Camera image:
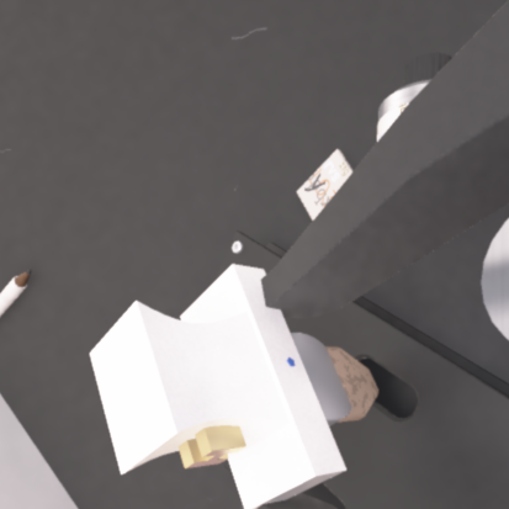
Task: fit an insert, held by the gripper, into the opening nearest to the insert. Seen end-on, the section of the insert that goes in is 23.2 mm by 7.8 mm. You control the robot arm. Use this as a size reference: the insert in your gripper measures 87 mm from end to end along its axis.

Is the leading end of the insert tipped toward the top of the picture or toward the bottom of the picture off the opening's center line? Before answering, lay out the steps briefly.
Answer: Leading end at [369, 382]
50 mm back along its center line: [254, 385]
If it were straight, that would be at [262, 371]
The difference has a component of 14.8 px toward the bottom of the picture
At about 4.0 px/mm, that's 14.8 / 4.0 = 3.7 mm
Its tail end leans asin(3.7 / 50) = 4° that way, so its leading end points toward the top of the picture
=> up
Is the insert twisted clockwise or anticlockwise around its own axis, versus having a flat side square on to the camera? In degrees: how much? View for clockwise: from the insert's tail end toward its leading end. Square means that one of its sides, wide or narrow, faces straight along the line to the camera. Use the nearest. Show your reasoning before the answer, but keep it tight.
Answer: Across its leading end, its midline runs from [363, 368] to [376, 396]
Square to the camera, that would run from [369, 366] to [370, 397]
So it's rolled about 26° anticlockwise
=> anticlockwise, 26°
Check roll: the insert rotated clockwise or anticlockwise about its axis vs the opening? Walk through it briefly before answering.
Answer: Across its leading end, its midline runs from [363, 368] to [376, 396]
Matched to the opening, that would run from [358, 374] to [381, 390]
So it's rolled about 31° clockwise
=> clockwise
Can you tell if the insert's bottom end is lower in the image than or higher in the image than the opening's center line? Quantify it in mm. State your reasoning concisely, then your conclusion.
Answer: Leading end at [369, 382], opening at [380, 387]
Gap along the axis ≈ 6.5 mm
Pushed straight in, it lands at [380, 383]
Its miss has a component of 3.6 px toward the top of the picture
Scale that way ≈ 3.14 px/mm
Offset = 3.6 / 3.14 = 1.1 mm
=> higher, 1.1 mm
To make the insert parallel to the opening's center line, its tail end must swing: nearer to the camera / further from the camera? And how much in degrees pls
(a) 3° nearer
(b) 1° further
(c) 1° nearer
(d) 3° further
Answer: a
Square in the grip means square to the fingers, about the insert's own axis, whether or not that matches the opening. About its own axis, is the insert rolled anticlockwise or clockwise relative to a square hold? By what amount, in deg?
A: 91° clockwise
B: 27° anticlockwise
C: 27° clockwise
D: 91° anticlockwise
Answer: B
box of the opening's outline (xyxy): [348, 357, 415, 418]
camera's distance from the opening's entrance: 18.7 cm
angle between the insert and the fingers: 66°
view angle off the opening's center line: 30°
